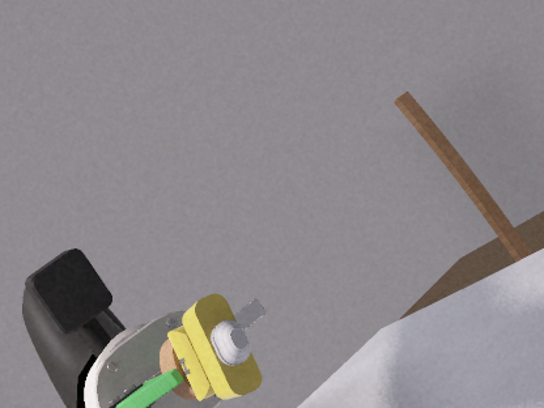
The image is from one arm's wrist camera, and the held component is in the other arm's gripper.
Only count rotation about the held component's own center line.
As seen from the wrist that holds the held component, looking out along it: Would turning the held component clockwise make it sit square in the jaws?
Yes
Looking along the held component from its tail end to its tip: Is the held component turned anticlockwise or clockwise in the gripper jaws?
Anticlockwise
